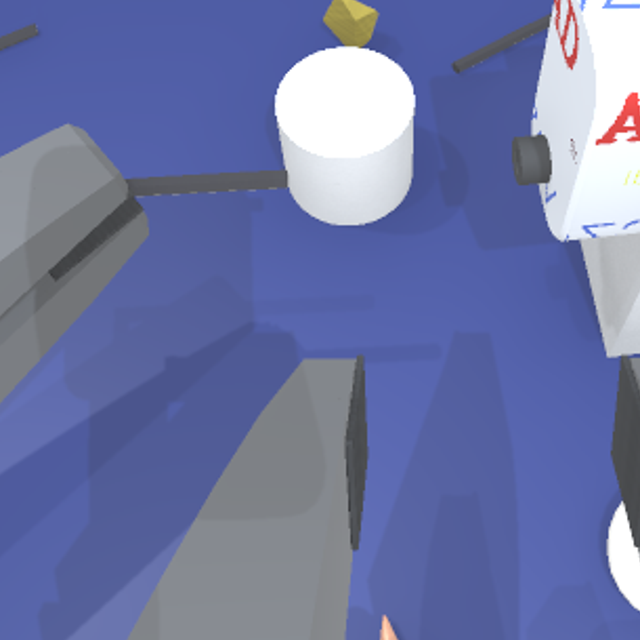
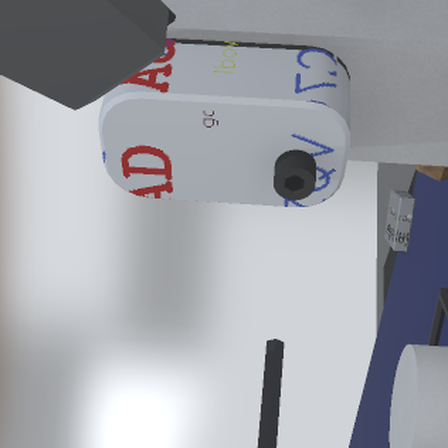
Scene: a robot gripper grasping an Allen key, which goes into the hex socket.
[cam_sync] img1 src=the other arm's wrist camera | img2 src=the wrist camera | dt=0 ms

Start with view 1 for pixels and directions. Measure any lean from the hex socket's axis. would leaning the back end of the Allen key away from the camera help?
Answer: no
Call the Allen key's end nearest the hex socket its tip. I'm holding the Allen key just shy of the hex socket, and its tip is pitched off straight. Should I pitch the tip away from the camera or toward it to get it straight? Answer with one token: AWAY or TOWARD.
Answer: AWAY
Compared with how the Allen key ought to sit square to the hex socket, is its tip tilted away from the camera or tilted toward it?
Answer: Toward it
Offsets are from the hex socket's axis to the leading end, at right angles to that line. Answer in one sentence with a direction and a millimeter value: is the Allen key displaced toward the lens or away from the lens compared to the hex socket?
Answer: It is displaced 1.7 mm toward the lens.
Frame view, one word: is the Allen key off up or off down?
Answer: up
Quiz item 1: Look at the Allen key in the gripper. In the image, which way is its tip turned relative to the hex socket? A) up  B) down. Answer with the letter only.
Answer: B
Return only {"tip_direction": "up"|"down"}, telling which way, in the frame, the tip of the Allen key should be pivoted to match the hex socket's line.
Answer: {"tip_direction": "up"}
